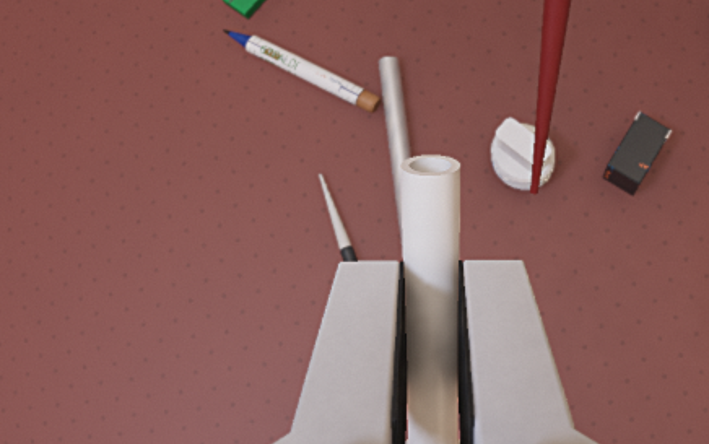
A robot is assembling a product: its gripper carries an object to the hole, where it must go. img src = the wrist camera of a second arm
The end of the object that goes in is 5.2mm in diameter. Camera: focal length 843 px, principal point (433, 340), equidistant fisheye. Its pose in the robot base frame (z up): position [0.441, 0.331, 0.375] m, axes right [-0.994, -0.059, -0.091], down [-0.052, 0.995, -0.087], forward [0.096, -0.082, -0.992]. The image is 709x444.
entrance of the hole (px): (430, 165)
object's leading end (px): (534, 192)
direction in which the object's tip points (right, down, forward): [-0.05, 0.78, 0.62]
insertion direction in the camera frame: [0.01, 0.84, 0.54]
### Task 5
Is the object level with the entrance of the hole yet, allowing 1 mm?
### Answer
yes
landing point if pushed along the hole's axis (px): (533, 195)
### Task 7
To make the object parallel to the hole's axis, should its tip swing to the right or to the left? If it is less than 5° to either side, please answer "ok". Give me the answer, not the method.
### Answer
ok
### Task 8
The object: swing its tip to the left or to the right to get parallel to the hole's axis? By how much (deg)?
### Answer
right, 4°
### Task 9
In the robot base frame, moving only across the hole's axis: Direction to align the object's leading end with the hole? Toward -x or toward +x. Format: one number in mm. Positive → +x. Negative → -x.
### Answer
14.4
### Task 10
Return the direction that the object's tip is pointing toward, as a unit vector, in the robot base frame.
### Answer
[0.07, 0.73, -0.68]
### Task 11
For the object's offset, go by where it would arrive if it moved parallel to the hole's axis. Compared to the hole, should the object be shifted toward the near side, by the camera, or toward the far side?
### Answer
Toward the far side, 10.3 mm.
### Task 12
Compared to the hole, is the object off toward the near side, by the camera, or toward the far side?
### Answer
Toward the near side, 10.3 mm.
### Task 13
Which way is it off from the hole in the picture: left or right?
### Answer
Right
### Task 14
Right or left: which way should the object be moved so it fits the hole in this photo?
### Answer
left
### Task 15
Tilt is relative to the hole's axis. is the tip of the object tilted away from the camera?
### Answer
yes
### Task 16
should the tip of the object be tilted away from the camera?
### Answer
no
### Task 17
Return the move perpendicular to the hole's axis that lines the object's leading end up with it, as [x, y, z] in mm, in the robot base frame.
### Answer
[14.4, -5.8, -7.6]
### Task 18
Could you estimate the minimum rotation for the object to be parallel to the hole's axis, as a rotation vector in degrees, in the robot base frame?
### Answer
[6, 2, 3]
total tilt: 7°
